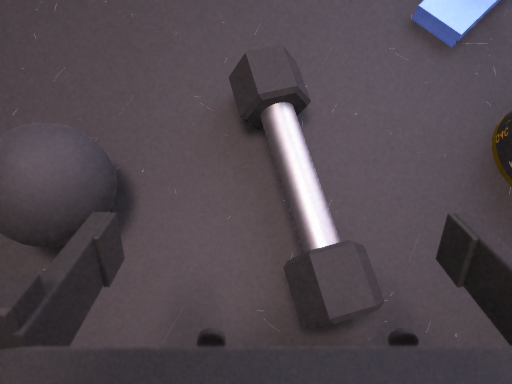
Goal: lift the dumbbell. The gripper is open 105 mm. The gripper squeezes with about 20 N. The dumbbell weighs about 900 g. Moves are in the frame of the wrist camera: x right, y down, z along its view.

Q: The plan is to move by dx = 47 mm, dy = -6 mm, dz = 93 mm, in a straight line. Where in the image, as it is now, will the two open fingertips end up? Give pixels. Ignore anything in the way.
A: (261, 205) and (441, 206)

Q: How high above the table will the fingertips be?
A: 40 mm

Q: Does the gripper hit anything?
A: No

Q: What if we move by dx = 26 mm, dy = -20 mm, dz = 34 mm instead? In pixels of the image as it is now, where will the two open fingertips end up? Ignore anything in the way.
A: (212, 179) and (459, 180)

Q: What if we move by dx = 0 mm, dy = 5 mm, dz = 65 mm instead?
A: (169, 230) and (375, 230)

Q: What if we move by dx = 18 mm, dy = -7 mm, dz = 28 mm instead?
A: (191, 210) and (450, 211)

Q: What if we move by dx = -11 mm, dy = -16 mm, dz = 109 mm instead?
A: (168, 189) and (336, 190)

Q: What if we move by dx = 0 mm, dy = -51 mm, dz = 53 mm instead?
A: (162, 114) and (384, 115)

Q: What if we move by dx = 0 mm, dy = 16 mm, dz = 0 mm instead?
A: (121, 284) and (440, 284)
